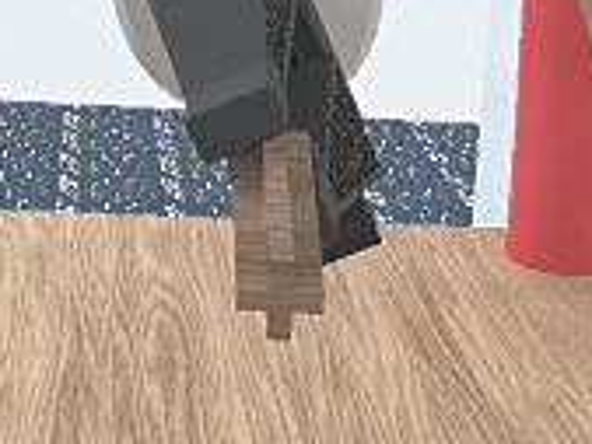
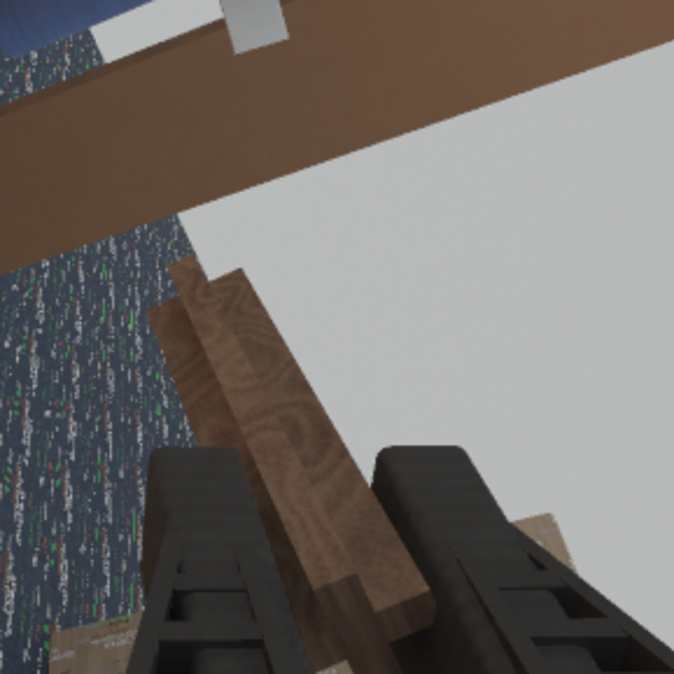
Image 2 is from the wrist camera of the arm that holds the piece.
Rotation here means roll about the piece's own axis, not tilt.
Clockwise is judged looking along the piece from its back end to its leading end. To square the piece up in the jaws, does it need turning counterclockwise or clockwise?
clockwise

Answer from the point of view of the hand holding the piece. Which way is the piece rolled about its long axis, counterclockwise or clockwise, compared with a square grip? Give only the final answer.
counterclockwise

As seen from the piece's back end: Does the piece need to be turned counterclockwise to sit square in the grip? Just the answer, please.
no

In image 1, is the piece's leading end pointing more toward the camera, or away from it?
toward

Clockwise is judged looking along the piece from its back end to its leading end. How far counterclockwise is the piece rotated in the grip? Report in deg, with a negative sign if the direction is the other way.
26
